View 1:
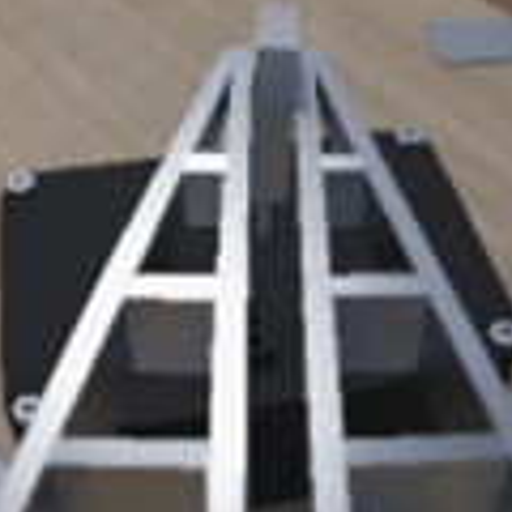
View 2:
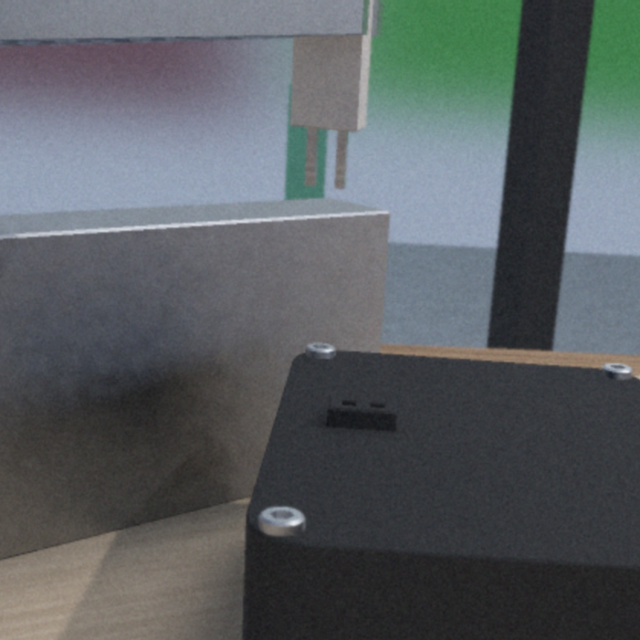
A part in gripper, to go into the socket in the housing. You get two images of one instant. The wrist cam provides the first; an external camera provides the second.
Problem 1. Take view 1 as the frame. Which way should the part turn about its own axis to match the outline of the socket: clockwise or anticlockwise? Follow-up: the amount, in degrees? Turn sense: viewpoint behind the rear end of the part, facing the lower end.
Hard to tell from this view: somewhere between 8° clockwise and 20° anticlockwise. I'd look again from closer, or from another side.

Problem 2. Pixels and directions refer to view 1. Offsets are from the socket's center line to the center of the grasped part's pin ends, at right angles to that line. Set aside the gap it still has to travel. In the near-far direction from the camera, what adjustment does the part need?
Move it farther from the camera.
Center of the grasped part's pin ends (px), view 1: (262, 223)
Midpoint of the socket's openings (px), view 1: (252, 330)
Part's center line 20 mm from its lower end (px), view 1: (270, 125)
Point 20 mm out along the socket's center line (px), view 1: (251, 259)
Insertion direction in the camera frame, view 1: [-0.08, 0.80, 0.59]
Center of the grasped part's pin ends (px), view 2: (325, 186)
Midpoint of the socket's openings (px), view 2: (363, 403)
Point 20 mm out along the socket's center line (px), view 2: (370, 293)
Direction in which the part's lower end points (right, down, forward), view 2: [-0.07, 0.92, 0.39]
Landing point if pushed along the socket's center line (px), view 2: (314, 401)
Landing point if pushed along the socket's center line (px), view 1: (263, 365)
